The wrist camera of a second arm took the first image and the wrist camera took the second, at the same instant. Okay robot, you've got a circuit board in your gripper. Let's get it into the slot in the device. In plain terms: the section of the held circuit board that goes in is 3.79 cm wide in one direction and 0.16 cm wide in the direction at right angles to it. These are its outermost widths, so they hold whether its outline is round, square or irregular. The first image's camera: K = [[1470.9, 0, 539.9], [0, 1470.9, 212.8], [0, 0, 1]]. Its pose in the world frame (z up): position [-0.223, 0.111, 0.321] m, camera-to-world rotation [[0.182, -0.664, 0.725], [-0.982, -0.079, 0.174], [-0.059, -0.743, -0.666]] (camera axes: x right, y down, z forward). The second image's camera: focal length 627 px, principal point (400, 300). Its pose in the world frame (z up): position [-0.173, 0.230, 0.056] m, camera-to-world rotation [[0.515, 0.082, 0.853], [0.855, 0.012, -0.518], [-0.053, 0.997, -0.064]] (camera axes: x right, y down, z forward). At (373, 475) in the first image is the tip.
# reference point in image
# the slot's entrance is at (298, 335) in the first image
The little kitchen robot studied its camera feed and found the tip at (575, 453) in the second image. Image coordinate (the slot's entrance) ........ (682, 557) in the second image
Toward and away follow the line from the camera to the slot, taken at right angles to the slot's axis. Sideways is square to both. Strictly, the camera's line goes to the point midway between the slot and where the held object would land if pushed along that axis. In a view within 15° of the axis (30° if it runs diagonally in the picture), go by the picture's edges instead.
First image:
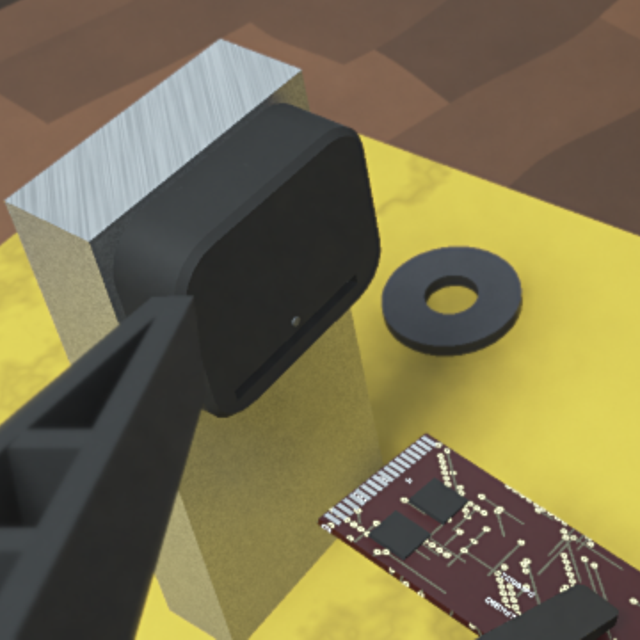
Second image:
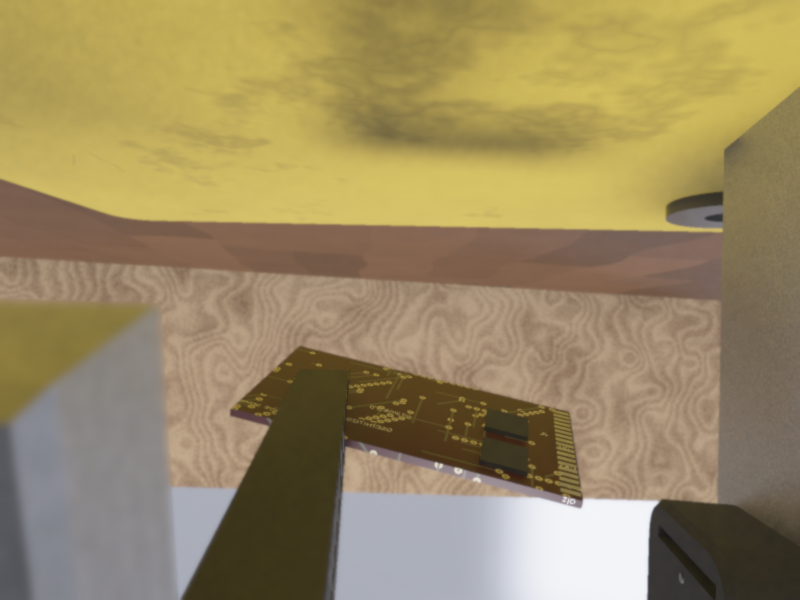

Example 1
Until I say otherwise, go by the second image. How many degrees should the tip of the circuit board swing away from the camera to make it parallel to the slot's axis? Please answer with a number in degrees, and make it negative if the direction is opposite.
-3
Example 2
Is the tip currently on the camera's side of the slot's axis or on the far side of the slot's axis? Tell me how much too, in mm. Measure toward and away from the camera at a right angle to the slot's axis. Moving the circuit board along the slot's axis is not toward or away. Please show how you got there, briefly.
The second image: tip at (575, 453), slot at (682, 557)
The first image: tip at (373, 475), slot at (298, 335)
Let g be the gap along the axis, d the offset away from the second image's camera, and s the offset downward in the second image
s ≈ -18.6 mm
In the second image it looks 19.0 mm out along the axis: 0.96 g + 0.27 d + 0.02 s = 19.0
In the first image it looks 19.5 mm across the axis (down is positive): -0.94 d - 0.34 s = 19.5
Solving: g = 24.1 mm, d = -14.0 mm
Answer: 14.0 mm to the camera's side
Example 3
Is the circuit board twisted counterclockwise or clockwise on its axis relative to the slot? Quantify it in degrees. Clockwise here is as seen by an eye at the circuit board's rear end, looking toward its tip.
19 degrees clockwise
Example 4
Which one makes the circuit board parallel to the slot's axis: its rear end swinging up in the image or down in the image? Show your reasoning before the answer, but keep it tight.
Tip at (575, 453)
50 mm back along its center line: (341, 394)
If it were straight, that would be at (336, 435)
The difference has a component of 40.1 px up in the image
At about 4.71 px/mm, that's 40.1 / 4.71 = 8.5 mm
Its rear end leans asin(8.5 / 50) = 10° that way, so its tip points down in the image
Answer: Down
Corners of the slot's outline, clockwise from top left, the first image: (234, 391), (355, 273), (357, 283), (237, 400)
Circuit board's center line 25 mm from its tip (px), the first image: (470, 540)
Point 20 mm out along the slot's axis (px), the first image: (373, 370)
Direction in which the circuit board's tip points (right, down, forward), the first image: [-0.82, -0.47, 0.33]
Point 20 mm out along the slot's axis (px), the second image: (585, 547)
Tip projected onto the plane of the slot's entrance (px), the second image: (699, 463)
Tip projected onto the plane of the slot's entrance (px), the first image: (286, 430)
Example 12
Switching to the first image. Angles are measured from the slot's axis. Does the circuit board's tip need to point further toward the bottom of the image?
Yes
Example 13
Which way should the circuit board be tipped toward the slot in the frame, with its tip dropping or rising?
dropping
